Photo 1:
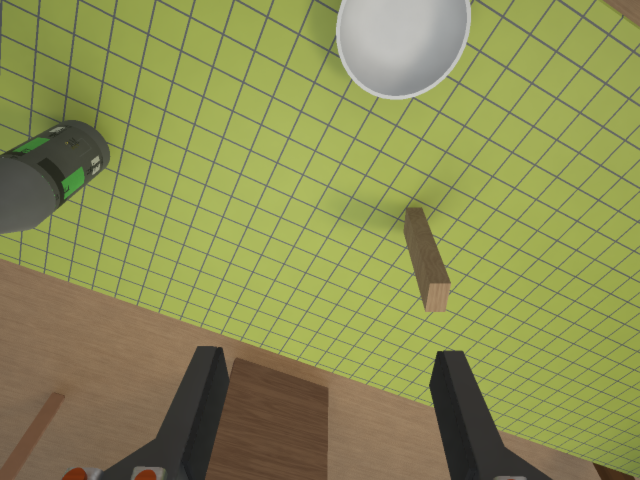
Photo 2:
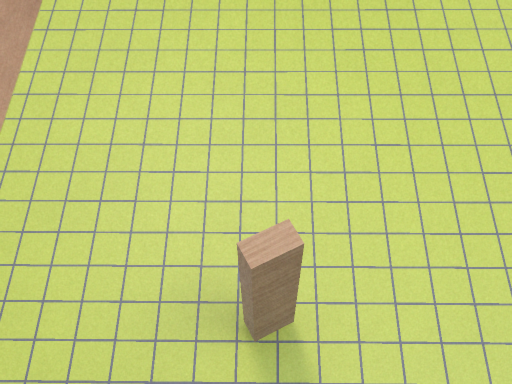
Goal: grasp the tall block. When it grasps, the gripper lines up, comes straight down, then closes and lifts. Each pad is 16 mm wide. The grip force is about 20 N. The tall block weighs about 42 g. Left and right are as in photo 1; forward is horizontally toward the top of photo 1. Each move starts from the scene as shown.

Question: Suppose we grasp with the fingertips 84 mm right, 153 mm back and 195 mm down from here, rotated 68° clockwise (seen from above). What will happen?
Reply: A finger catches its edge, and pushes it aside.

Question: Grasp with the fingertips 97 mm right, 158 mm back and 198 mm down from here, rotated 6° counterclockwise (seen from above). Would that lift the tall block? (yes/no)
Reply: no

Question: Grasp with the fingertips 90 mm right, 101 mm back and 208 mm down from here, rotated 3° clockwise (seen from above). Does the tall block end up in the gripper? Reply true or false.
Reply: false

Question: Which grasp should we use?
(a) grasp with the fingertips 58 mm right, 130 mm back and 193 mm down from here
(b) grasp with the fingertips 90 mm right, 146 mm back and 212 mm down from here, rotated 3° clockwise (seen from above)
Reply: (b)

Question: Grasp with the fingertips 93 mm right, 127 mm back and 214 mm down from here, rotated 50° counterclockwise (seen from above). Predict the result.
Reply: It's held firmly, and lifts cleanly.

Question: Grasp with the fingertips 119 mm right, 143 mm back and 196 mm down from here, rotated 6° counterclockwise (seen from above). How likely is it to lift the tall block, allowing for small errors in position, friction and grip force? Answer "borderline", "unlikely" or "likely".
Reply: unlikely
